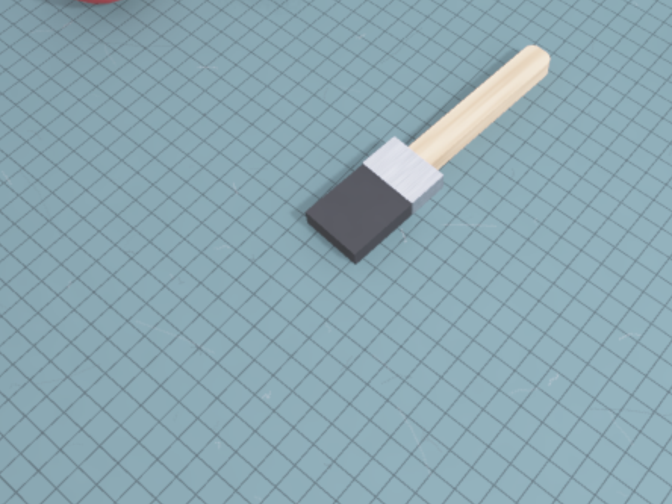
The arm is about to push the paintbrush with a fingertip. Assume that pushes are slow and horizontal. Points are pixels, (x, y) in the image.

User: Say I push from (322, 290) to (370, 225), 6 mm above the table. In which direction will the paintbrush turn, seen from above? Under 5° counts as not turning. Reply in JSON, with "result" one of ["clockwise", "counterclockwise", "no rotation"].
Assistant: {"result": "no rotation"}
